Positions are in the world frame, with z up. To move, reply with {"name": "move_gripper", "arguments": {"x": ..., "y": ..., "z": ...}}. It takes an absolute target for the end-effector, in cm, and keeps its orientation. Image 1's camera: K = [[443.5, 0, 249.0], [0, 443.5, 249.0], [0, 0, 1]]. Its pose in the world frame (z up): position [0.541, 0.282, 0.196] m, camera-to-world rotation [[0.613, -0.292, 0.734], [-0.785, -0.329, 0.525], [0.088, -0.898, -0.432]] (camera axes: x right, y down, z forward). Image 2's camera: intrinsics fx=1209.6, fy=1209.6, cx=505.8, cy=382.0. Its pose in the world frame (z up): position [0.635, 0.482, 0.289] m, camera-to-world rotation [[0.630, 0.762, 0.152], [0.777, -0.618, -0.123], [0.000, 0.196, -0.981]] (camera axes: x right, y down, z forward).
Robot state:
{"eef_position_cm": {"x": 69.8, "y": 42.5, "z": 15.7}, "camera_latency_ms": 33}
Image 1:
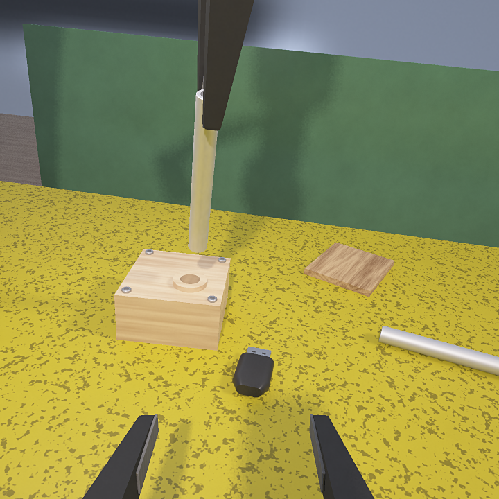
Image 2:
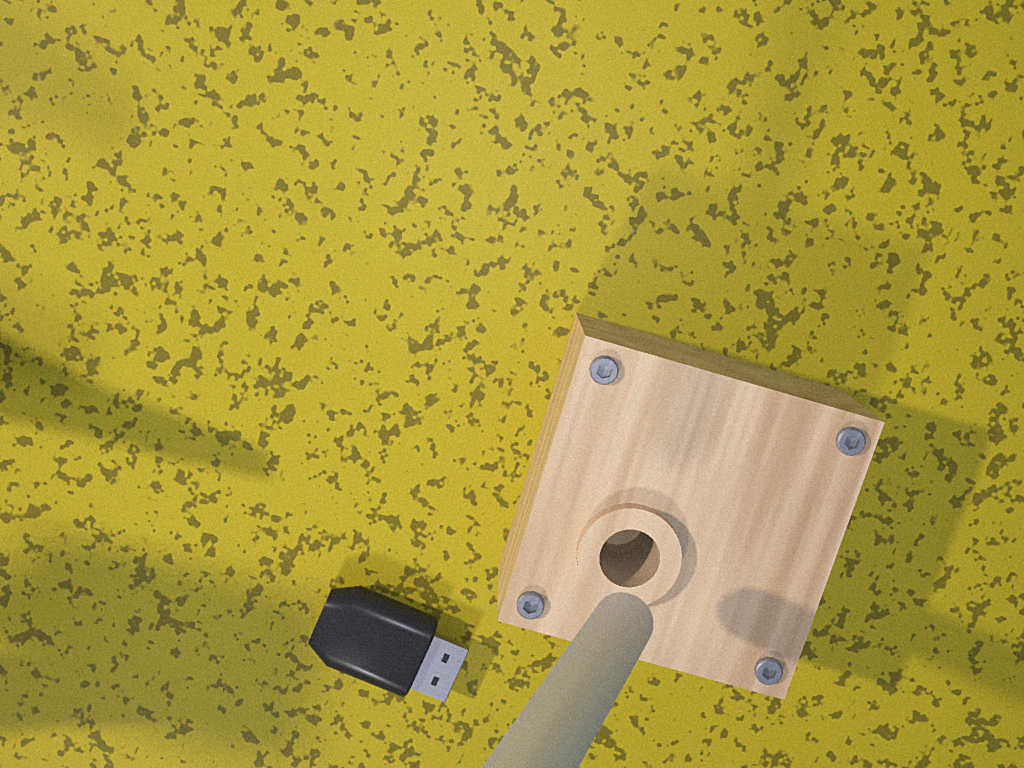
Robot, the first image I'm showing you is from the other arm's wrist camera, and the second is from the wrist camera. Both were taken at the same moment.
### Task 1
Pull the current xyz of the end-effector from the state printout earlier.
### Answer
{"x": 69.8, "y": 42.5, "z": 15.7}

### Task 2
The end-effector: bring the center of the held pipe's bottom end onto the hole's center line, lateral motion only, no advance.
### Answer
{"name": "move_gripper", "arguments": {"x": 69.8, "y": 43.0, "z": 15.7}}
